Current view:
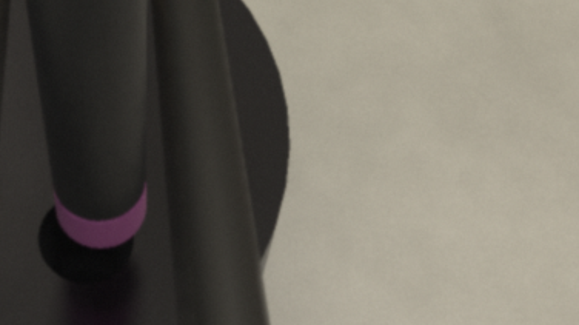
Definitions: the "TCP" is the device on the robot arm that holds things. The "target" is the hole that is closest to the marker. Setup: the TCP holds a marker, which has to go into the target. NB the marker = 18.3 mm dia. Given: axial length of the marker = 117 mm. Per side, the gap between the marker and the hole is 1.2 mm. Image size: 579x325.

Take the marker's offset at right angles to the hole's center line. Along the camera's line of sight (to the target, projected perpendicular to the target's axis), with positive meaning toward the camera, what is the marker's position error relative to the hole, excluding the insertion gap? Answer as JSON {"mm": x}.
{"mm": 1.3}

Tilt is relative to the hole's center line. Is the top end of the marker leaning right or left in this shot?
Left.

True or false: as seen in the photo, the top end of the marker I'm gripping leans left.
True

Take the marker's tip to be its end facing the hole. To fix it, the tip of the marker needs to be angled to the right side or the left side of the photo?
It needs to be angled to the left side.

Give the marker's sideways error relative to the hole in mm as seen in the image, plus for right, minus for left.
+3.2 mm

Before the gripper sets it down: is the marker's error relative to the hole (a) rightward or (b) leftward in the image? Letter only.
a

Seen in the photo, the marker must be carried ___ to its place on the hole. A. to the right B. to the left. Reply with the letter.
B

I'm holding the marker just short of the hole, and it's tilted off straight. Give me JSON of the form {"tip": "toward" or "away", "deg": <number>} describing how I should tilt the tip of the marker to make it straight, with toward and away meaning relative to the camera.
{"tip": "toward", "deg": 3}
